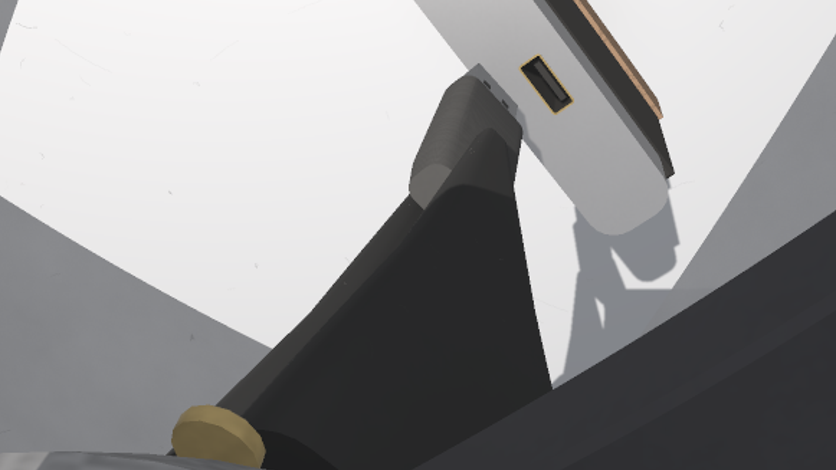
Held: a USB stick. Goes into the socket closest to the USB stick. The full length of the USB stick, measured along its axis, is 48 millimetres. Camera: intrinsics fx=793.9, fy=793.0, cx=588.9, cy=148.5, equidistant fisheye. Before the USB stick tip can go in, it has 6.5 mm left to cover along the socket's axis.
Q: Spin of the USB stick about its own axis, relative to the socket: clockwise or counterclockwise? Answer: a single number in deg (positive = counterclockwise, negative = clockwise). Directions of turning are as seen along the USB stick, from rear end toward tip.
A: 4
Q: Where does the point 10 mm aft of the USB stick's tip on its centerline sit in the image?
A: (484, 109)
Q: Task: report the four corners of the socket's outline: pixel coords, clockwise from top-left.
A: (519, 68), (538, 55), (573, 101), (554, 113)
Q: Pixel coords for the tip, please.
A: (490, 90)
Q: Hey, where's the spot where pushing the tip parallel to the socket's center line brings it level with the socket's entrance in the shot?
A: (493, 81)
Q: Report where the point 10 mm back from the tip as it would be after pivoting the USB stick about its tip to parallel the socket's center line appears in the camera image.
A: (485, 106)
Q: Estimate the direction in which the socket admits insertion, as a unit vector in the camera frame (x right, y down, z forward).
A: [-0.02, -0.37, 0.93]
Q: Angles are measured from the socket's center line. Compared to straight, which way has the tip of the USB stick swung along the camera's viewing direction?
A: Toward the camera
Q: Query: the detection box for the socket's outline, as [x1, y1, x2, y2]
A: [519, 55, 573, 113]
